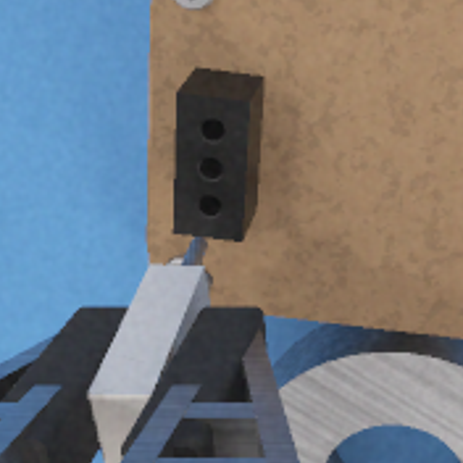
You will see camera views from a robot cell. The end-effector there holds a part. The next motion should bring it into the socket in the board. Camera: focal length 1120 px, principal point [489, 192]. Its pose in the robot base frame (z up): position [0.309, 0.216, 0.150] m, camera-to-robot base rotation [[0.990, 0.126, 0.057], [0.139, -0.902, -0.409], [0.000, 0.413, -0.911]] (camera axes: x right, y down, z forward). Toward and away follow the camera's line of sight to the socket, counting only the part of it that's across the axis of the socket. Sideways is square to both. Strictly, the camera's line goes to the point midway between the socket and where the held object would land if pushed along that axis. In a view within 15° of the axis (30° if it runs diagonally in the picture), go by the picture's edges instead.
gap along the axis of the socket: 6.5 mm

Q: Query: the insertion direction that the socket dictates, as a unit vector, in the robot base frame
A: [0.00, 0.00, -1.00]

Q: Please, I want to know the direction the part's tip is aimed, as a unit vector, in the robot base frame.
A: [0.00, 0.12, -0.99]
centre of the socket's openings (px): [210, 169]
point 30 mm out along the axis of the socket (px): [140, 291]

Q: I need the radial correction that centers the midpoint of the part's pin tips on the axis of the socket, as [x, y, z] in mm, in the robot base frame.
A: [-1.3, 11.5, 0.0]

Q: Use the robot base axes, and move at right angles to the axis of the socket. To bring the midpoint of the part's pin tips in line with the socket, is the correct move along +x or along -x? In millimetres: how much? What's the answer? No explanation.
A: -x, 1.3 mm
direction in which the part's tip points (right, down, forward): [0.02, -0.52, 0.86]
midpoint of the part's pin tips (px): [205, 278]
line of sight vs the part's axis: 38.4 degrees
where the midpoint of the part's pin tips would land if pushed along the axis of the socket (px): [217, 253]

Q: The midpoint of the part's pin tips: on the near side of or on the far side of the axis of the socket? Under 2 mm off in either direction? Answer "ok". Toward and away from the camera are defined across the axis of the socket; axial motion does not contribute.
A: far side

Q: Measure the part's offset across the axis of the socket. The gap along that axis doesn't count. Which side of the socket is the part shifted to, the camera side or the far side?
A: The far side, 10.2 mm.

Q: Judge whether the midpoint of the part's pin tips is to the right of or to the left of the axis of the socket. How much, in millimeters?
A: right, 5.4 mm
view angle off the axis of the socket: 26.9 degrees

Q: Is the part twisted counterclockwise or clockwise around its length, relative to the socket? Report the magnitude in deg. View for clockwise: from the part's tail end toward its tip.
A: counterclockwise, 8.0 degrees

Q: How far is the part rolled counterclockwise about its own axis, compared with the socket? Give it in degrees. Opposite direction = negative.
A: 8.0

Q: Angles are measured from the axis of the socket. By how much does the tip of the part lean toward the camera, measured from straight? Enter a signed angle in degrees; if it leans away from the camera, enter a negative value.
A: 6.3°
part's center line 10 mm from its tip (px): [184, 330]
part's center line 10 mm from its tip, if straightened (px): [184, 321]
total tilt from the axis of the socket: 6.8 degrees
